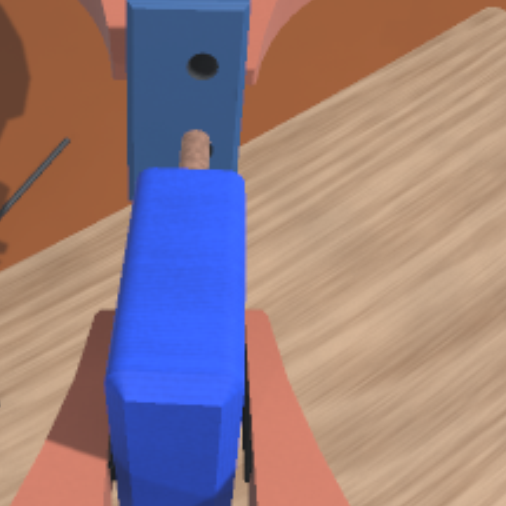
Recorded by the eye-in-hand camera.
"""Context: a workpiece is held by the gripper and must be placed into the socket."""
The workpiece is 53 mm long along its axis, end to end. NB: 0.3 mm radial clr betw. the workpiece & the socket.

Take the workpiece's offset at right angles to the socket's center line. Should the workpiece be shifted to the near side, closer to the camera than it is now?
No
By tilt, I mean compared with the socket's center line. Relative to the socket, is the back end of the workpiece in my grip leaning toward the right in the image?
No
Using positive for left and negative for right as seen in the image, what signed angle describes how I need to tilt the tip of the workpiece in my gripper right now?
3°
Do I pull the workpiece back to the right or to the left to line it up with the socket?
right
